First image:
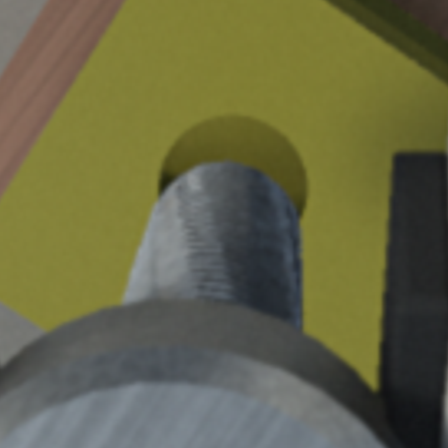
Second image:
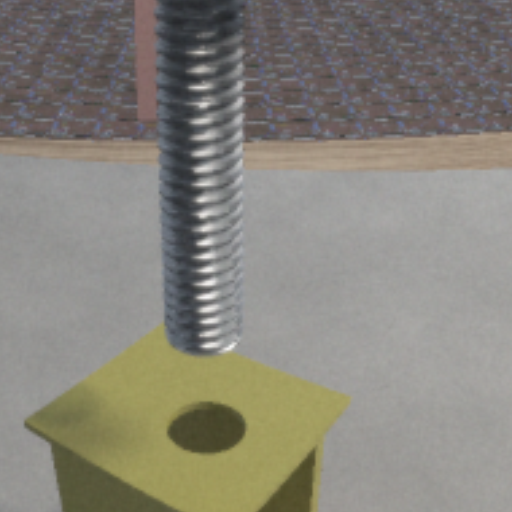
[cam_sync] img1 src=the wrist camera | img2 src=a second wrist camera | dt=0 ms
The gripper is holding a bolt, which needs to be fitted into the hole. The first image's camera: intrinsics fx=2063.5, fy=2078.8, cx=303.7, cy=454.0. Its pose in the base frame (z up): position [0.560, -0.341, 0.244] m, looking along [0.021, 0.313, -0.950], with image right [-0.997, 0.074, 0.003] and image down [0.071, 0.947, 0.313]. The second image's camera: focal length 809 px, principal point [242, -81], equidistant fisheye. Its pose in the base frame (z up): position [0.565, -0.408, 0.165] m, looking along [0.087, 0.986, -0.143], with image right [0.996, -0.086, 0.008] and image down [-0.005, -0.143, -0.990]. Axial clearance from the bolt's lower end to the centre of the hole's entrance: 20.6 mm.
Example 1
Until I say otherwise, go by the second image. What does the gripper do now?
Move the bolt 0.5 mm away from the camera. Then push it straight in.
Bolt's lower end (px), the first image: [225, 235]
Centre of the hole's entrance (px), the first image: [233, 190]
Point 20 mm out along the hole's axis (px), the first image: [225, 240]
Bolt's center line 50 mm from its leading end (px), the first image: [197, 422]
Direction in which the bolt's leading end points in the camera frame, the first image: [-0.01, -0.30, 0.95]
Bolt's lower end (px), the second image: [204, 335]
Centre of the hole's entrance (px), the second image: [206, 427]
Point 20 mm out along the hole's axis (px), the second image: [204, 336]
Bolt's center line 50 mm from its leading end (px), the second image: [199, 22]
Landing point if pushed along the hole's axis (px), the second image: [206, 429]
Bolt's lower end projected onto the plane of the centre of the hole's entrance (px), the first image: [233, 184]
